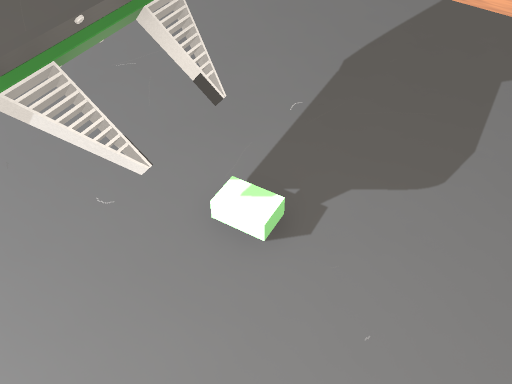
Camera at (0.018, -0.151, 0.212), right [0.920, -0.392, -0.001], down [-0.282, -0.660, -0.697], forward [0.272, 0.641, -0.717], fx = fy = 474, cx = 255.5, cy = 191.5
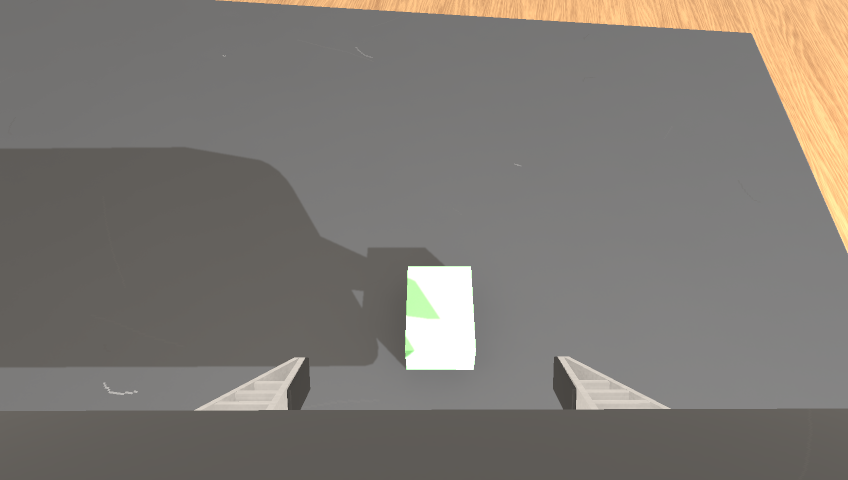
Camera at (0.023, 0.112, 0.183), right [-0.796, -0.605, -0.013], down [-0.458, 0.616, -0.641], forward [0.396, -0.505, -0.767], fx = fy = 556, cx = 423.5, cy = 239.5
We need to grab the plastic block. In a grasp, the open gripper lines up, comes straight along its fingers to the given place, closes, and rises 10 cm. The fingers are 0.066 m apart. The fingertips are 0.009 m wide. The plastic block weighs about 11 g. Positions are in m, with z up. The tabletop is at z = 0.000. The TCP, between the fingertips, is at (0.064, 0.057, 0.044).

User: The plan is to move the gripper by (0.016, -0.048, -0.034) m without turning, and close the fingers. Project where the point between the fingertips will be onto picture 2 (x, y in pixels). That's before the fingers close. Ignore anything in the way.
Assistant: (473, 296)

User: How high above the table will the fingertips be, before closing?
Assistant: 0.010 m

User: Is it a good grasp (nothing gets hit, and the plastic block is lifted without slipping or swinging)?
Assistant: Yes.

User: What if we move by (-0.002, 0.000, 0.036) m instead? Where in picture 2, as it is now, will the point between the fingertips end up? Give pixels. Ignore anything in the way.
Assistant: (436, 302)

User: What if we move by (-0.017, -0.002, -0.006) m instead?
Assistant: (485, 411)
